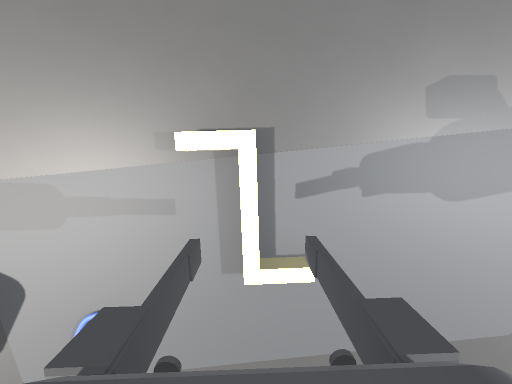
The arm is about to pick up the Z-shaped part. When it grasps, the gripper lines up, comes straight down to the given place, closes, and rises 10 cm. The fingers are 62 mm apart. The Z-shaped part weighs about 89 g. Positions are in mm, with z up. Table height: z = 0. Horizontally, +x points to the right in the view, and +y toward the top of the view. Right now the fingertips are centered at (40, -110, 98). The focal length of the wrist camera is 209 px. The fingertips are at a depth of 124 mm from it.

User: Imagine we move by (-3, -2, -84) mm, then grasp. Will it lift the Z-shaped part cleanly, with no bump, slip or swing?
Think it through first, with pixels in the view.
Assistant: Open fingertips: (218, 213) and (280, 212)
Their height above the table: 14 mm
Way in: clear.
The fingers overlap it by 9 mm from their tips.
Width at the pads: 16 mm
Once gripped, the pads press on it head-on.
Weight: about 89 g
Center of mass: (249, 209), 3 mm horizontally from the middle of where it's gripped
The pads can hold that.
Answer: Yes.

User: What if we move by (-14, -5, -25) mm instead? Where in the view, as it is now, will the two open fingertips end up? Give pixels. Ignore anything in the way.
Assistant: (189, 241) and (275, 238)

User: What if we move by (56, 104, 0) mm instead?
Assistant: (300, 58) and (419, 57)

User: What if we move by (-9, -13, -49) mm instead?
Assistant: (204, 238) and (278, 236)

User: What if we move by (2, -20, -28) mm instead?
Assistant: (213, 258) and (296, 256)
